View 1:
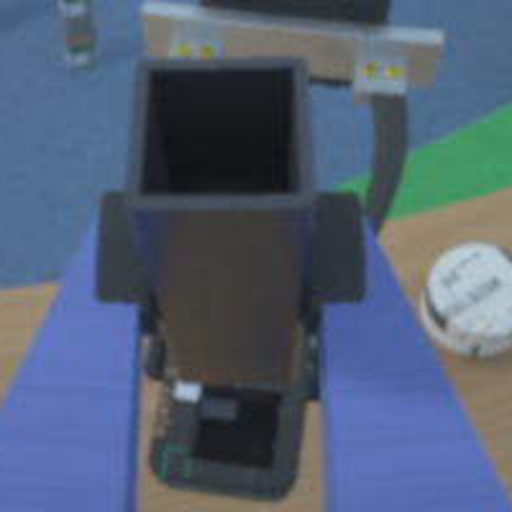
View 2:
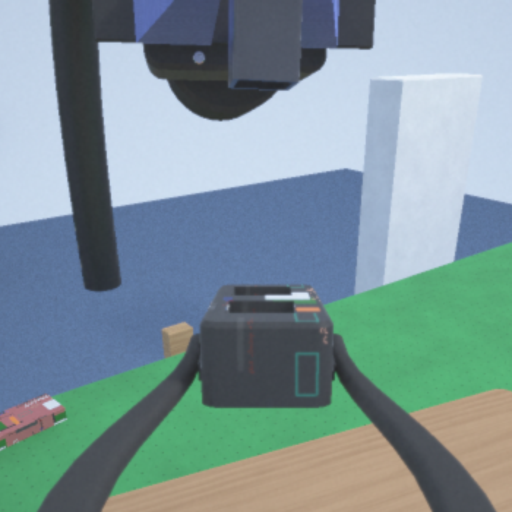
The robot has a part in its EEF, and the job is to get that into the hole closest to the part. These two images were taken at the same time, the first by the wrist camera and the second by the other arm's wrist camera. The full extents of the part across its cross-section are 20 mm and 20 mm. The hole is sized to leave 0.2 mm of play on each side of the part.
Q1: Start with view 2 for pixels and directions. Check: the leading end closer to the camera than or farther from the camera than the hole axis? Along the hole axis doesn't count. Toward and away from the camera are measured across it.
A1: closer
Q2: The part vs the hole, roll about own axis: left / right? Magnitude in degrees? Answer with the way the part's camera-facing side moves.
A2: 9° right
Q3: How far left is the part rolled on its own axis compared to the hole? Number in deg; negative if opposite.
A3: -9
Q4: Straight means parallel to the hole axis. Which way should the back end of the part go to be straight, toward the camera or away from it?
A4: Away from the camera, by 3°.
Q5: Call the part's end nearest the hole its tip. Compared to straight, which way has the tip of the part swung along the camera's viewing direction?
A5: Away from the camera
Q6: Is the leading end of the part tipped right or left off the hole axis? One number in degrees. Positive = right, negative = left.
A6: -2
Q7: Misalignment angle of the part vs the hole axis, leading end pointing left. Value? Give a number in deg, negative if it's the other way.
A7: 2
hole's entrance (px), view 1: [235, 425]
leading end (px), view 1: [236, 331]
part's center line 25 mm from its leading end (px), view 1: [232, 278]
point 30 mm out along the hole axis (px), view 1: [235, 401]
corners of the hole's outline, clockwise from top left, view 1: [200, 380], [283, 391], [272, 470], [186, 458]
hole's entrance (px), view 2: [262, 290]
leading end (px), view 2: [262, 85]
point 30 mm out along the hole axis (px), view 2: [261, 202]
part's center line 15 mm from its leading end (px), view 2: [263, 31]
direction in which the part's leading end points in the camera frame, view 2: [-0.03, 0.96, 0.28]
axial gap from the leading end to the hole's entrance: 65.7 mm
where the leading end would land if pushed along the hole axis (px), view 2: [262, 292]
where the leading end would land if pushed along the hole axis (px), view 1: [238, 404]
